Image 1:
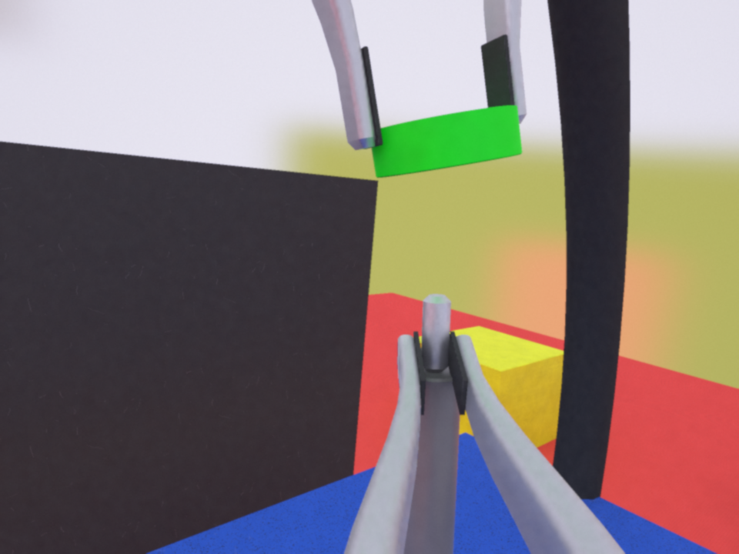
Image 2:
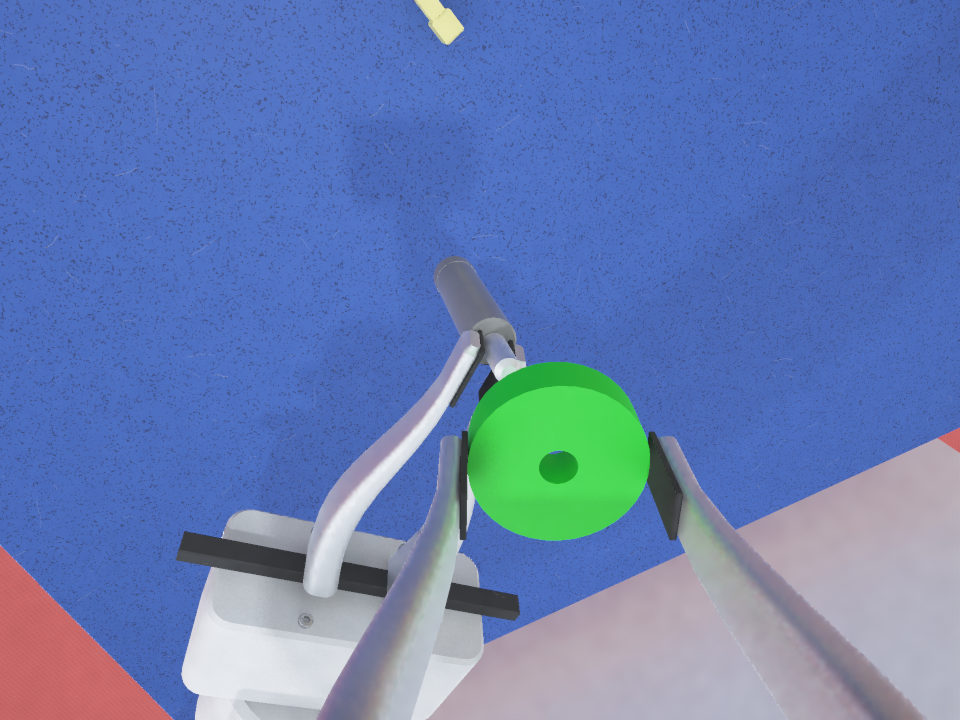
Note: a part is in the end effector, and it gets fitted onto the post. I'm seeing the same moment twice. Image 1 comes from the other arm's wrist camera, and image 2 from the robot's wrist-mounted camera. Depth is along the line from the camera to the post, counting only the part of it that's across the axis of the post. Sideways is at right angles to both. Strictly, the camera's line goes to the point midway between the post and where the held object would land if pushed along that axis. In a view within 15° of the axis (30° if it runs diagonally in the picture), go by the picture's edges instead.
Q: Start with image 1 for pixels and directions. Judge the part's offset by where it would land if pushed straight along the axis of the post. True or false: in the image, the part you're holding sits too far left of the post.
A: False

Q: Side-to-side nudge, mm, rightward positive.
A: -1.1 mm

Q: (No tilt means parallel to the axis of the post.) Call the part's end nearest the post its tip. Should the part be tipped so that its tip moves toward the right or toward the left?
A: Its tip should move toward the left.

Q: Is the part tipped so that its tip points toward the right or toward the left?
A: Its tip points toward the right.

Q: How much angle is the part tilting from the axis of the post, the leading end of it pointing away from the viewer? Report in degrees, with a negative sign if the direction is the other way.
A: 6

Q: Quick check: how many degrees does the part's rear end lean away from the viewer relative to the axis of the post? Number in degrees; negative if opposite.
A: -6

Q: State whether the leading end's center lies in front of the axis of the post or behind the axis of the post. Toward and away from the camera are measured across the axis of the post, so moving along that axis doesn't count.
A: Behind
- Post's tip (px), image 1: (437, 295)
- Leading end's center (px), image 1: (447, 166)
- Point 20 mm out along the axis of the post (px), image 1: (440, 214)
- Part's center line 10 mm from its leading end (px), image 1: (441, 123)
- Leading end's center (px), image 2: (552, 438)
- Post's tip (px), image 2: (509, 373)
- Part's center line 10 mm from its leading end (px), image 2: (558, 465)
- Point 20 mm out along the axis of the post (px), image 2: (531, 412)
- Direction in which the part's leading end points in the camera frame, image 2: [0.00, -0.42, 0.91]
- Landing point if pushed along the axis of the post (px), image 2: (514, 372)
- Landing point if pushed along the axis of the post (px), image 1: (441, 295)
